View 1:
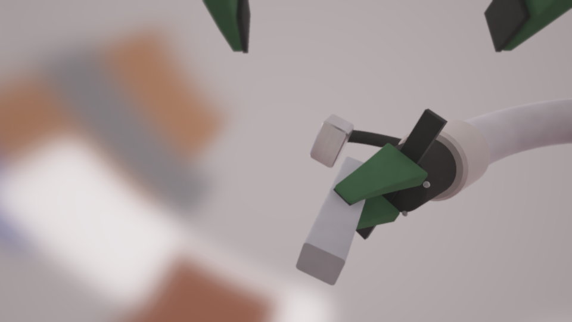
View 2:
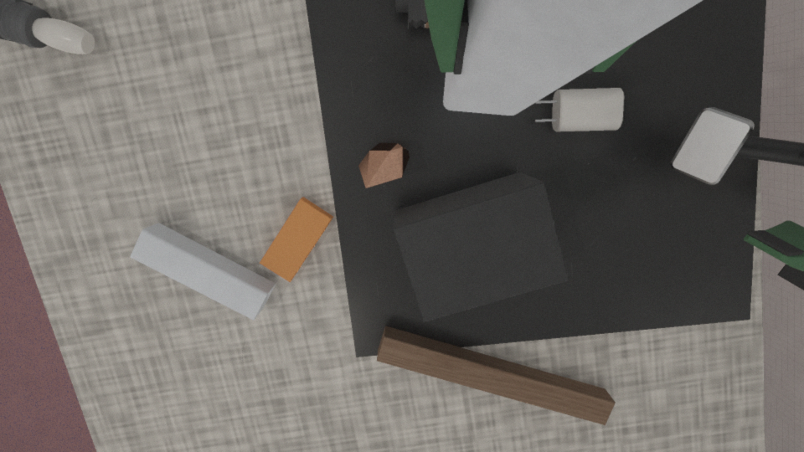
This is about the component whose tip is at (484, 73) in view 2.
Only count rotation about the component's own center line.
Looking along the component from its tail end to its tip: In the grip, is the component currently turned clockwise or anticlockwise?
clockwise
